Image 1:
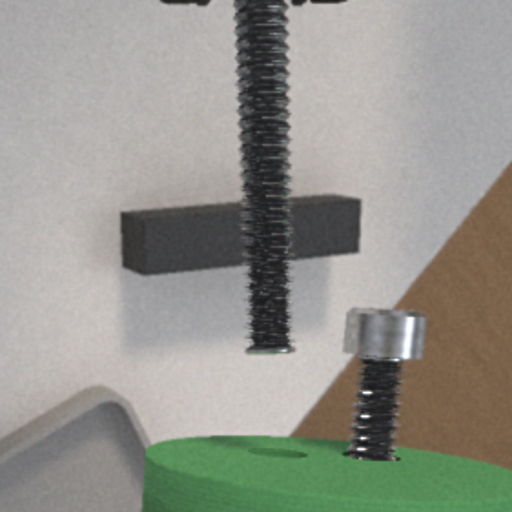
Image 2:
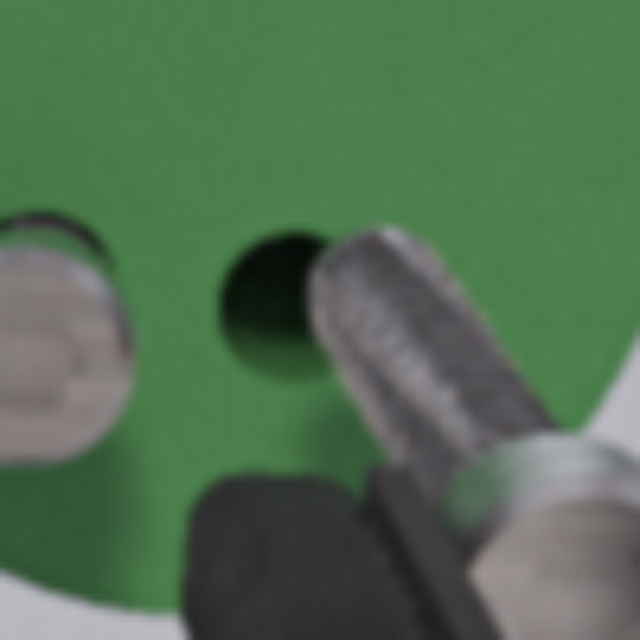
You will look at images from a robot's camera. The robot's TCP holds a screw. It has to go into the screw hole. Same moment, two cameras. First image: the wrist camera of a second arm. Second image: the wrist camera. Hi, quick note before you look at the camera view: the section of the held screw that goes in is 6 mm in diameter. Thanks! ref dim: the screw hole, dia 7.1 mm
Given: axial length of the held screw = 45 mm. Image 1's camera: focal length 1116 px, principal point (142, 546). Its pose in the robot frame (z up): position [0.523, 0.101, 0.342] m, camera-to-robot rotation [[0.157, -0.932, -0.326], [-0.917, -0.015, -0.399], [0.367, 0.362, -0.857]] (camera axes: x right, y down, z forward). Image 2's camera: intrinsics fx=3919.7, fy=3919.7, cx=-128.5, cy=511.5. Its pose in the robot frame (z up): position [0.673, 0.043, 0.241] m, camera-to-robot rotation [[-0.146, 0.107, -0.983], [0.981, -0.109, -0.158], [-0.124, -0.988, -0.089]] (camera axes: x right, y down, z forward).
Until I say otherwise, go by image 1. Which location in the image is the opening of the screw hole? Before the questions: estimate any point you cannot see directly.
(277, 453)
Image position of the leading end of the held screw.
(270, 353)
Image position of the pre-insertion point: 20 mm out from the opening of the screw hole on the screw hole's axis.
(294, 278)
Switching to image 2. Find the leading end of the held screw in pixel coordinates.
(375, 292)
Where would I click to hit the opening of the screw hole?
(294, 307)
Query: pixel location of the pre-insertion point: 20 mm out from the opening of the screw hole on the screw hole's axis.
(305, 395)
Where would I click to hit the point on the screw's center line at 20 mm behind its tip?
(454, 414)
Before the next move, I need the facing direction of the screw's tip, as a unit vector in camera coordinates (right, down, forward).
[-0.02, -0.28, 0.96]
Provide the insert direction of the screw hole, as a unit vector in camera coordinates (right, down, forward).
[0.08, -0.23, 0.97]
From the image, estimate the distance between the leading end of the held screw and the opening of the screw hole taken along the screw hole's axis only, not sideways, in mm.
11.6
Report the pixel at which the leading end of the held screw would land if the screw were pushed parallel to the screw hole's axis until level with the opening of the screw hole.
(365, 247)
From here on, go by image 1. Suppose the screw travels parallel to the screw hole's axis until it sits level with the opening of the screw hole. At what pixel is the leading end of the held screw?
(261, 456)
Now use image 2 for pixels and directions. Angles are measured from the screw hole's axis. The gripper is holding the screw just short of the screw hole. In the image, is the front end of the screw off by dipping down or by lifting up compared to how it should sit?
up
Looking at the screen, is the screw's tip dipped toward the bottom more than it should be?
No
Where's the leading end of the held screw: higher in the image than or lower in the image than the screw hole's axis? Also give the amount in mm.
2.8 mm higher
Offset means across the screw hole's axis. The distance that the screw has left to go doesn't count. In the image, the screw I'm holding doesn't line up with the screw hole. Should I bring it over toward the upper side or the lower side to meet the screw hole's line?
lower
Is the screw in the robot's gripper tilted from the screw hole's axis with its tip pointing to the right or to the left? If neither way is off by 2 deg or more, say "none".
left
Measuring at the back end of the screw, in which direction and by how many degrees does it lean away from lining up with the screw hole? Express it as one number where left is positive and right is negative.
-6°
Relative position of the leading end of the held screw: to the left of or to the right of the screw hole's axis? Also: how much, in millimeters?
3.1 mm right
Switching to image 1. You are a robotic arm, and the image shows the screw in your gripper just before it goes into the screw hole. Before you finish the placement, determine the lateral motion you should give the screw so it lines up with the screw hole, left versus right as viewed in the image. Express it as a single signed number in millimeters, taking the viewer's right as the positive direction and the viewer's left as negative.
+1.9 mm
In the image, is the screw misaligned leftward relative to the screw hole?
Yes
